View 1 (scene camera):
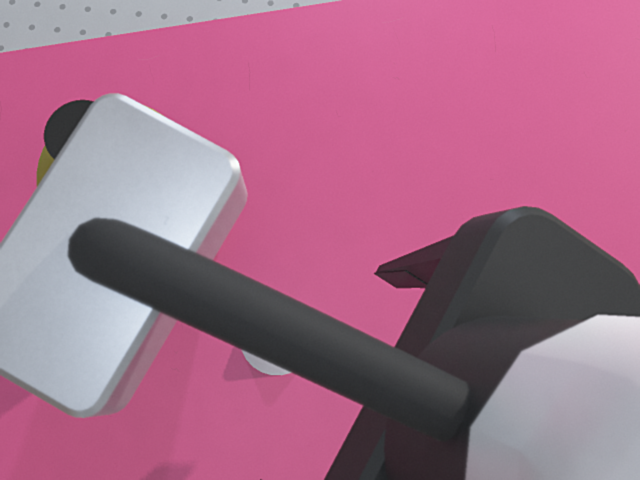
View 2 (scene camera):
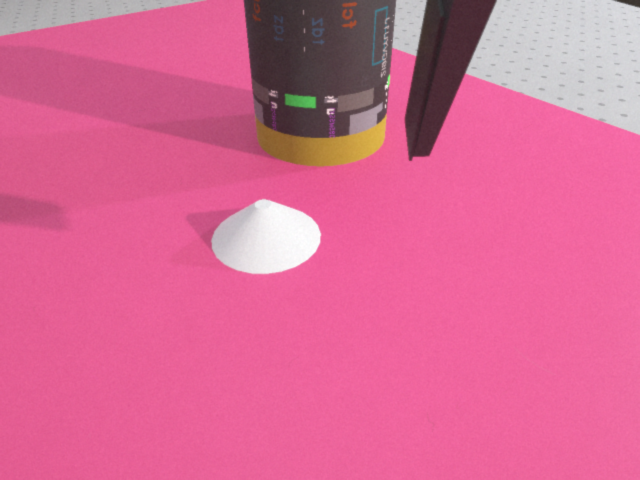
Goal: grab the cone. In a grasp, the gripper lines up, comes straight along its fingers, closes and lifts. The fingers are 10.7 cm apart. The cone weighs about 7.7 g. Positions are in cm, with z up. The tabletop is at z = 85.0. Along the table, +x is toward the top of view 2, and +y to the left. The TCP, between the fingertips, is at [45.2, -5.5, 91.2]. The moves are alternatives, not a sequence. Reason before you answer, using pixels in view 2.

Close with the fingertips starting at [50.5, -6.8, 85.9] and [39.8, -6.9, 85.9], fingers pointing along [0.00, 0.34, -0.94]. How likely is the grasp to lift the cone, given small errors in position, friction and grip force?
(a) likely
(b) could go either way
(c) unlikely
Open fingertips: [275, 199] and [247, 458]
Their height above the table: 0.9 cm
Way in: clear.
The fingers overlap it by 0.6 cm from their tips.
They meet a corner or a slope.
That's too steep for friction to hold.
Answer: c

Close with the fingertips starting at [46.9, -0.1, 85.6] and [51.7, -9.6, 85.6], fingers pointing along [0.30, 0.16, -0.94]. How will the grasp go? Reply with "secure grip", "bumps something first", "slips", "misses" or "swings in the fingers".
Open fingertips: [76, 265] and [343, 187]
Their height above the table: 0.6 cm
Way in: clear.
The fingers overlap it by 1.3 cm from their tips.
They meet a corner or a slope.
That's too steep for friction to hold.
Answer: slips
